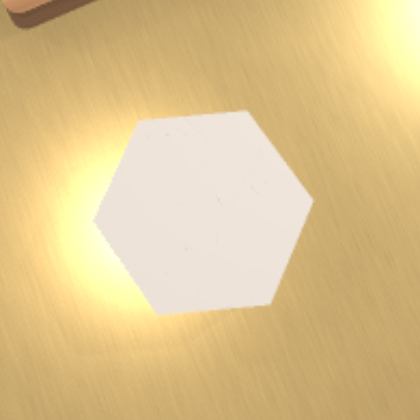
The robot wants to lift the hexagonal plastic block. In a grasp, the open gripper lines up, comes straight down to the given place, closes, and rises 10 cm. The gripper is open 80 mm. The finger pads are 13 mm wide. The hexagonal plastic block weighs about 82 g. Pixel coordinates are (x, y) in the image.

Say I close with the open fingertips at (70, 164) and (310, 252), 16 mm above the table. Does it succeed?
Yes.
